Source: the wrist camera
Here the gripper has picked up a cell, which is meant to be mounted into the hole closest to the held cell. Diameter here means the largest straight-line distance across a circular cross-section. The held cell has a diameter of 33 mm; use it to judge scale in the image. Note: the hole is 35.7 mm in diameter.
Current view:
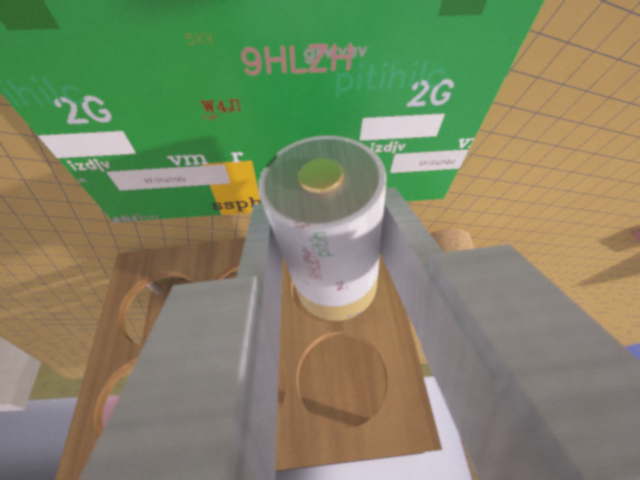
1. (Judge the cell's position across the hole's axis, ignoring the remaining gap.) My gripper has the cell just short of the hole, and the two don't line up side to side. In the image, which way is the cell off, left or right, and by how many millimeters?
Right, 3.0 mm
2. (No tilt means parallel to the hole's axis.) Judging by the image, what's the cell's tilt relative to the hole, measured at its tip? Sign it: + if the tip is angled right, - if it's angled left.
2°
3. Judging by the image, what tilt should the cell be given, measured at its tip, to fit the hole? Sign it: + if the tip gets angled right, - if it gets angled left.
-2°
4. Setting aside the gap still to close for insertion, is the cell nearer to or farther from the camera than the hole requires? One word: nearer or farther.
nearer
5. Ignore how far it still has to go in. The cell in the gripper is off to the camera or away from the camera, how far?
To the camera, 5.9 mm.
